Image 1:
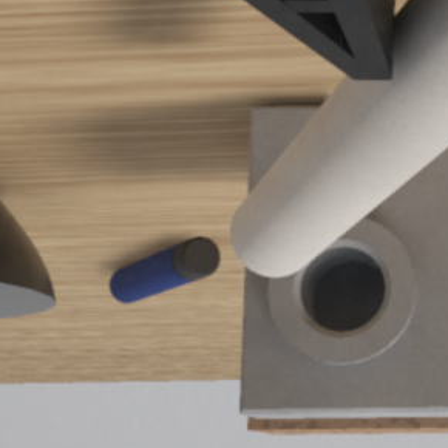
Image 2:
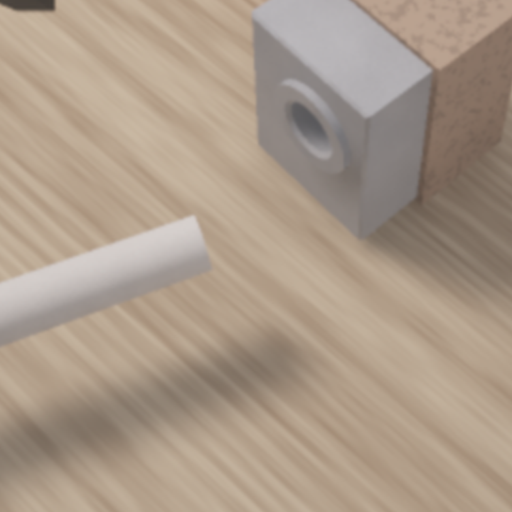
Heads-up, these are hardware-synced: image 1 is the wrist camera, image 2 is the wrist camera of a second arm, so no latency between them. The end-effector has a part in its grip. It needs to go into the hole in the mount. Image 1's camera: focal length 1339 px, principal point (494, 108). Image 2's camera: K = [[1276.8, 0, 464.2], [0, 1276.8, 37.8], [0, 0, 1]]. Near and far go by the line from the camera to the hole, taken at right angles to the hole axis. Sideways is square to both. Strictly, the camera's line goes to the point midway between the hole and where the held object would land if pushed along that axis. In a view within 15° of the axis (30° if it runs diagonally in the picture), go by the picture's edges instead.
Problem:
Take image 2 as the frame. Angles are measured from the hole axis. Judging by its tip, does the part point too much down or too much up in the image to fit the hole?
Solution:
down
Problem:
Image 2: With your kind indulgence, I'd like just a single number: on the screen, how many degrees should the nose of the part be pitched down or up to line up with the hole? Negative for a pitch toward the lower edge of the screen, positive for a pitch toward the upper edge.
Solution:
+17°
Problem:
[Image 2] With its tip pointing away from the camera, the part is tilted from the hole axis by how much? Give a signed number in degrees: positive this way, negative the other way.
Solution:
-12
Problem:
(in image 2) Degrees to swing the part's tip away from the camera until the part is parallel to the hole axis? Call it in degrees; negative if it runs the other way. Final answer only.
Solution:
12
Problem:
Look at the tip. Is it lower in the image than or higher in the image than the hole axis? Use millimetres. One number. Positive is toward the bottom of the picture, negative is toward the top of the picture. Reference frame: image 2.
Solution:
7.6
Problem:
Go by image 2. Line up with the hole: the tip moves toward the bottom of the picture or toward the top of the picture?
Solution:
up
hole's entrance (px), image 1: (342, 288)
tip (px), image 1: (274, 233)
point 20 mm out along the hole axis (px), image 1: (329, 273)
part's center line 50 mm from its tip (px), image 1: (354, 152)
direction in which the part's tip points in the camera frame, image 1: [-0.36, 0.30, 0.89]
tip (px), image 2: (202, 242)
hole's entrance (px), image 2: (307, 129)
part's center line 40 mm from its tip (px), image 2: (43, 299)
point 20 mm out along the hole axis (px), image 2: (249, 171)
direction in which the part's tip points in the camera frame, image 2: [0.91, -0.30, 0.30]
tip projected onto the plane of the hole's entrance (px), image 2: (324, 152)
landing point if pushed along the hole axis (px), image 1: (307, 269)
